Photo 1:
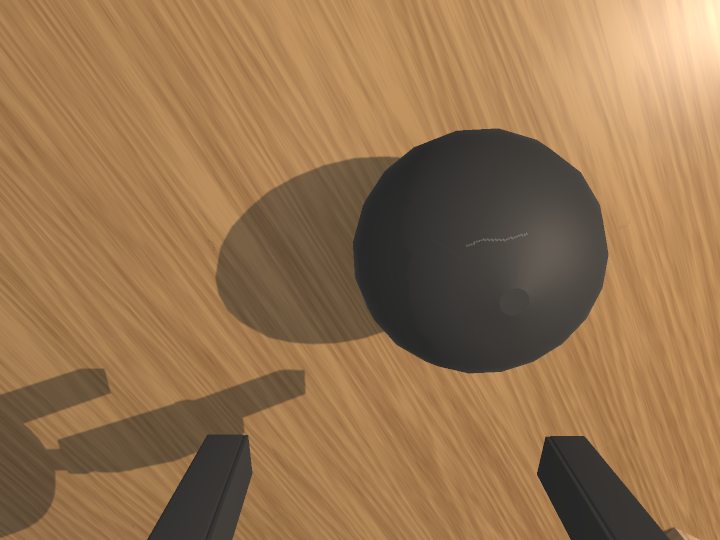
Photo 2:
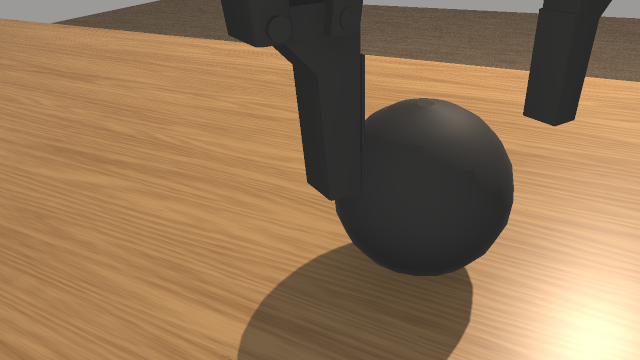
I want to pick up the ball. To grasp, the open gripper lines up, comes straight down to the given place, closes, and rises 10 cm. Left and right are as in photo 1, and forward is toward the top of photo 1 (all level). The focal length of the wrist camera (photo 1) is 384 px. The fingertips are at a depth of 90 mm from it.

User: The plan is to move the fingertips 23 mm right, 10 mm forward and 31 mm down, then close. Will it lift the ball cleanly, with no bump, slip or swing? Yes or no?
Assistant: No
